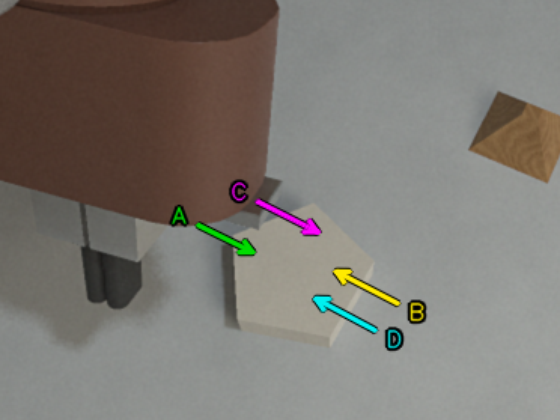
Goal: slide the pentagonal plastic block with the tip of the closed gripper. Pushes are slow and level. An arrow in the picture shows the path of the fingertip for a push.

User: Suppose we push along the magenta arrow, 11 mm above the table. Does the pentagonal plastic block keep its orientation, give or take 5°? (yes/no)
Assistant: no

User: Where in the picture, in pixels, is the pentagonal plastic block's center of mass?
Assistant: (298, 276)

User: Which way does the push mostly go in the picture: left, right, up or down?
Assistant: right

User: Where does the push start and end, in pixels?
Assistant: From (258, 201) to (317, 231)
